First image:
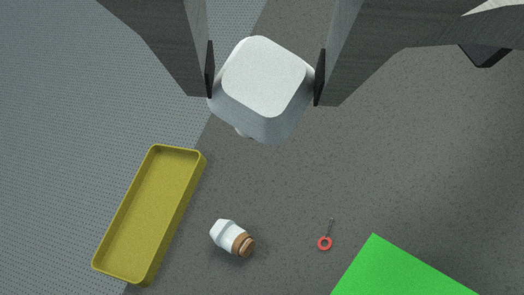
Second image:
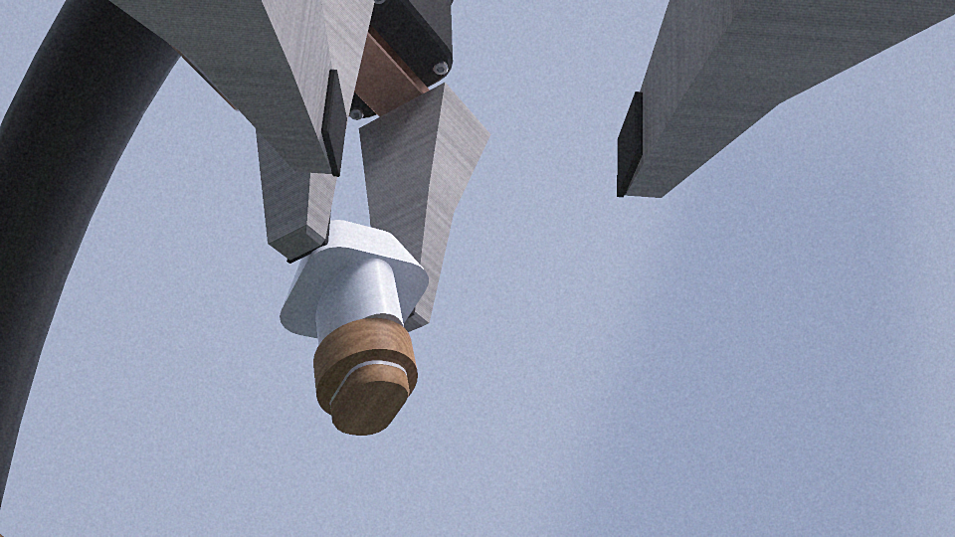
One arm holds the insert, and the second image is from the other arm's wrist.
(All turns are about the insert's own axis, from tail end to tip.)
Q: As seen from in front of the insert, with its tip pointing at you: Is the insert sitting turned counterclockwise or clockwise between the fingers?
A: counterclockwise
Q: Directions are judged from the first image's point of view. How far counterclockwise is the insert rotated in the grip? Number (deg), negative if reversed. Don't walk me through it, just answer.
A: -28
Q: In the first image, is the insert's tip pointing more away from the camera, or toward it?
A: away
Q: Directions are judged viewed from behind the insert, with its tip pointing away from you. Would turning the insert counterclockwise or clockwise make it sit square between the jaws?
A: counterclockwise
